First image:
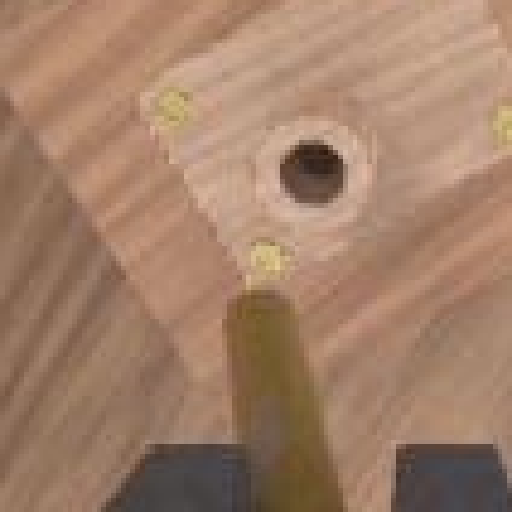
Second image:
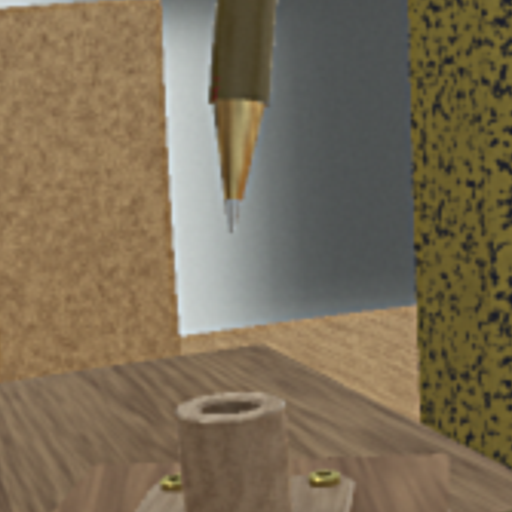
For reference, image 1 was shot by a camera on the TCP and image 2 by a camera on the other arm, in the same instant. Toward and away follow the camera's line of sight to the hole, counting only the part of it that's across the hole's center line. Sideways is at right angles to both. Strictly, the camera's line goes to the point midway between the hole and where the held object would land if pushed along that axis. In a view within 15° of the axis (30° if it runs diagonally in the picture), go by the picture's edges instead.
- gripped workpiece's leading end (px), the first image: (252, 279)
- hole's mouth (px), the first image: (312, 175)
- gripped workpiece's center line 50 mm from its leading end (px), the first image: (278, 420)
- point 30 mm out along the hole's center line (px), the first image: (292, 229)
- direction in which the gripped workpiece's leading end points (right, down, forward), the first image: [-0.18, -0.36, 0.92]
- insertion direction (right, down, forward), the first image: [0.00, -0.37, 0.93]
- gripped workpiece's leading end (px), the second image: (231, 232)
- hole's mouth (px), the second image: (229, 405)
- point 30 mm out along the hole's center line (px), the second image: (217, 216)
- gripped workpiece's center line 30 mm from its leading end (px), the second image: (243, 31)
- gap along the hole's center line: 28 mm
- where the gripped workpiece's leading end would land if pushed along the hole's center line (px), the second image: (243, 418)
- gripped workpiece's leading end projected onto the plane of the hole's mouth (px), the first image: (276, 222)

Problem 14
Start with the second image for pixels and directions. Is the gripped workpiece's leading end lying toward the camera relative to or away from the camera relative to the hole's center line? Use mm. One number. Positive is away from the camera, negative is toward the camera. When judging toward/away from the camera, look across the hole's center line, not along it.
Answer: -9

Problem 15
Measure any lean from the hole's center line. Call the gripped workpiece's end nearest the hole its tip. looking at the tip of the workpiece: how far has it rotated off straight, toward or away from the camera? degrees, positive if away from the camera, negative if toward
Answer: -8°

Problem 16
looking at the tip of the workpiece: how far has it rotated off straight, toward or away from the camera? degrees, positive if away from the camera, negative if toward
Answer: -8°

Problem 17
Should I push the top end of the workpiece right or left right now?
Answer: Left

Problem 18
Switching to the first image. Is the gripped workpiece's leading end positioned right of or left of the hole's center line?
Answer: left
